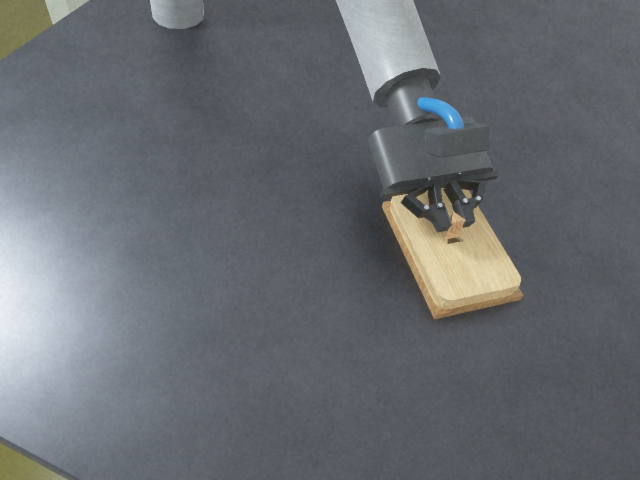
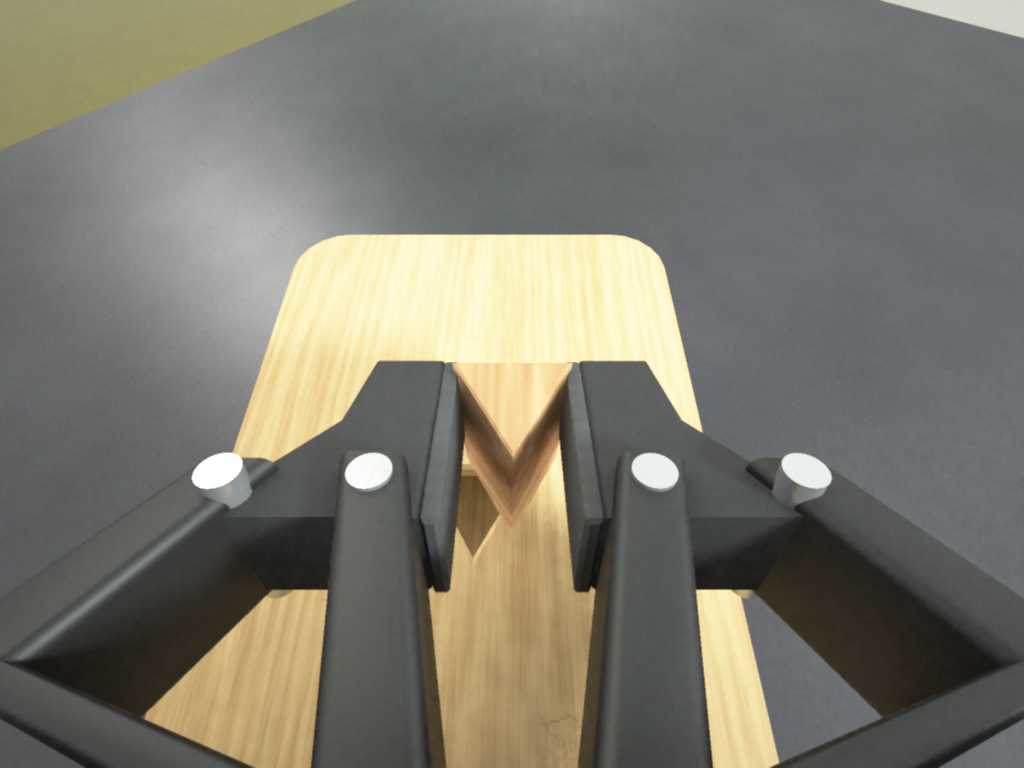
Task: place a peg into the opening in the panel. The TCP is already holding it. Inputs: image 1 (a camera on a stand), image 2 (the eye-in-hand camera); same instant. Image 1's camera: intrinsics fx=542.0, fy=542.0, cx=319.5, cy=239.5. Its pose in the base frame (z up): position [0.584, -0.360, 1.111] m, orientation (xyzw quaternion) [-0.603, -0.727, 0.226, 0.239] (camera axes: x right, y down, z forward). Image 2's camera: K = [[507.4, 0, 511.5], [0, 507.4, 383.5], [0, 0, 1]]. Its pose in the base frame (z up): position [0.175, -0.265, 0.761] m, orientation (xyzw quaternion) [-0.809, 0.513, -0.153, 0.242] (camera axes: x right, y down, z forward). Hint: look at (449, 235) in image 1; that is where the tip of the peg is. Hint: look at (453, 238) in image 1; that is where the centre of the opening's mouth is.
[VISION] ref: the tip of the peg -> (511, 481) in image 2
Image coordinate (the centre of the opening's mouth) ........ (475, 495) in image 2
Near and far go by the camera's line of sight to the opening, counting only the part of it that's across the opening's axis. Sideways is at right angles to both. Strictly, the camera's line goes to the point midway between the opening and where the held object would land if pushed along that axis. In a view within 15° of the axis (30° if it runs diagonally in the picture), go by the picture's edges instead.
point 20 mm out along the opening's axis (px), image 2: (467, 447)
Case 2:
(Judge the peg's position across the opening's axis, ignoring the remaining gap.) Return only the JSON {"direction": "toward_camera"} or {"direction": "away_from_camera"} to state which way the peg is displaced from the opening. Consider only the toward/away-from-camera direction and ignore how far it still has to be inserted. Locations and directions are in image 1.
{"direction": "toward_camera"}
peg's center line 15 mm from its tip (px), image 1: (453, 226)
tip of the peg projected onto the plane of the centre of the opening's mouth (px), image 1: (447, 239)
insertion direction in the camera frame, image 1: [-0.08, 0.62, 0.78]
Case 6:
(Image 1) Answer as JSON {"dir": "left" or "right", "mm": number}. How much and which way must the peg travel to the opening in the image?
{"dir": "right", "mm": 5.1}
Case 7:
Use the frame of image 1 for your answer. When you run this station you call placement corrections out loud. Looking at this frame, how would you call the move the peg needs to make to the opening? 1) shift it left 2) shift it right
2
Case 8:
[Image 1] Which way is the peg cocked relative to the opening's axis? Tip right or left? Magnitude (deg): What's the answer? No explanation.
0°
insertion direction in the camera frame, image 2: [0.00, 0.55, 0.84]
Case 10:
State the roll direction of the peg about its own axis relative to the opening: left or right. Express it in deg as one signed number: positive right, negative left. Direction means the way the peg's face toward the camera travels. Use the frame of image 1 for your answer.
0
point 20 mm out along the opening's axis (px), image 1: (458, 226)
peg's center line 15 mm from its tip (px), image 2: (511, 440)
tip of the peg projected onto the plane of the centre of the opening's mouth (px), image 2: (511, 496)
